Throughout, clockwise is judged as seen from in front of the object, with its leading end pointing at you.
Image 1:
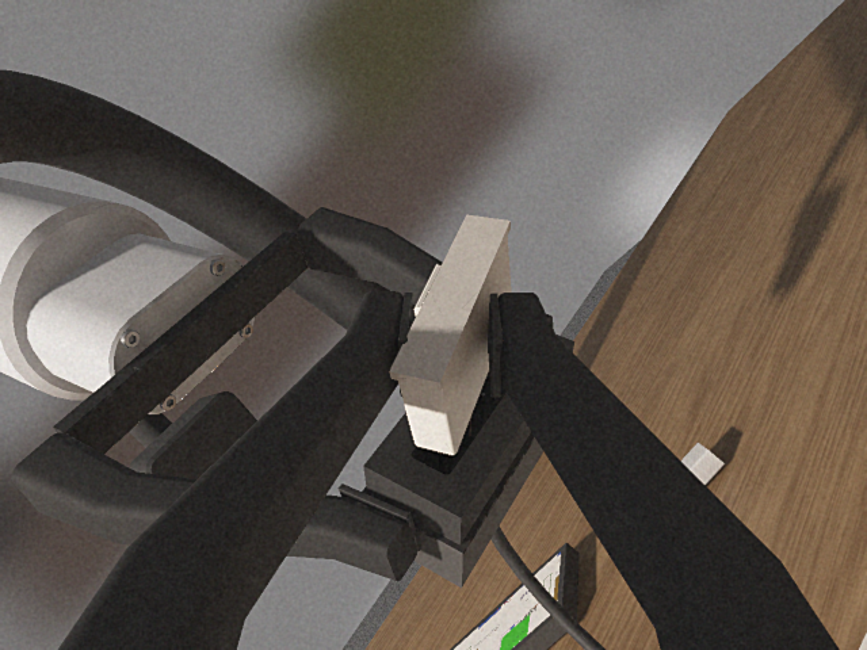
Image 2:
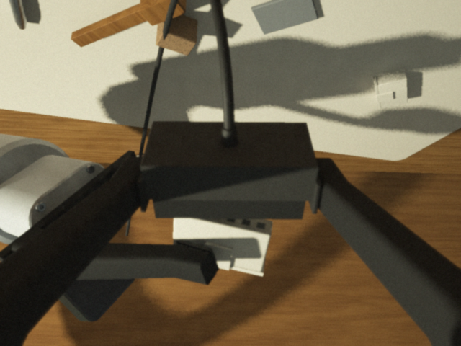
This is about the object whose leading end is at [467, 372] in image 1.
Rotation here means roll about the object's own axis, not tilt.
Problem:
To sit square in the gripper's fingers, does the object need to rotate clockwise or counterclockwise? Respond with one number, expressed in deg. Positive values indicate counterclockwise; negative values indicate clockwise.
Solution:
-19
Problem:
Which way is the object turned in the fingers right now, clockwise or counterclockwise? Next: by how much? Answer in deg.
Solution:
19° counterclockwise
